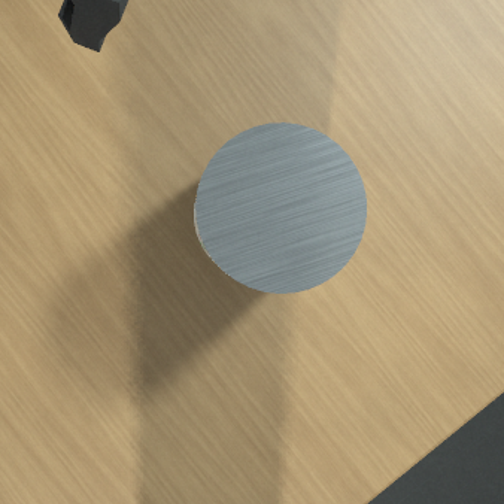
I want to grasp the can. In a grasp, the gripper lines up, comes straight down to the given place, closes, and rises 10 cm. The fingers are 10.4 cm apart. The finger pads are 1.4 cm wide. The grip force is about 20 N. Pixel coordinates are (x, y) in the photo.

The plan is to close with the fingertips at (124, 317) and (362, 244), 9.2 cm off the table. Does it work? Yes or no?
No
